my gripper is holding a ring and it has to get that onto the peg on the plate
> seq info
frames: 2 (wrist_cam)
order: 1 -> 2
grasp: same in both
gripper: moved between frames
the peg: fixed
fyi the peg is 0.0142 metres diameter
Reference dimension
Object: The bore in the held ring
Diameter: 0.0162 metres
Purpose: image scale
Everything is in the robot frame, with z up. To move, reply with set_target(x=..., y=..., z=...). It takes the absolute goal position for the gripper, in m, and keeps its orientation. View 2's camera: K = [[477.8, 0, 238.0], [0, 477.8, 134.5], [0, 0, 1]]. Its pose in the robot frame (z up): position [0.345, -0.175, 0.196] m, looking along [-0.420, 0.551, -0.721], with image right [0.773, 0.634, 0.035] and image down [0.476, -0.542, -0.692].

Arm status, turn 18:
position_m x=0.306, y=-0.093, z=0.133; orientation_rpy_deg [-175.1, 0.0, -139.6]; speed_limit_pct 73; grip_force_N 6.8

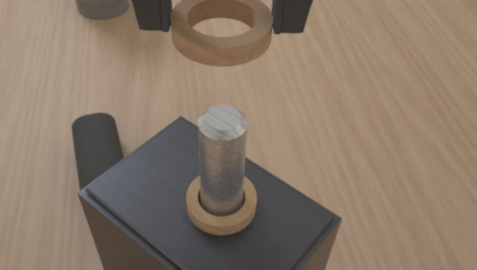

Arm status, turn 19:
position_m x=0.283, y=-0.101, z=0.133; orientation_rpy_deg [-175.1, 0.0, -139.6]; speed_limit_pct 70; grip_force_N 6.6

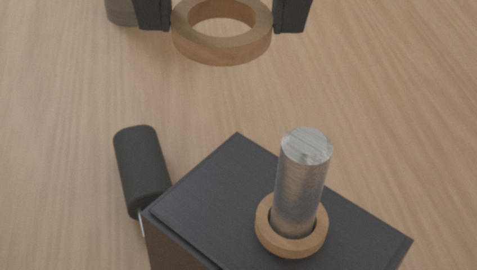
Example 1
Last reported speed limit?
70%
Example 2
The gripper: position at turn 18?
x=0.306, y=-0.093, z=0.133
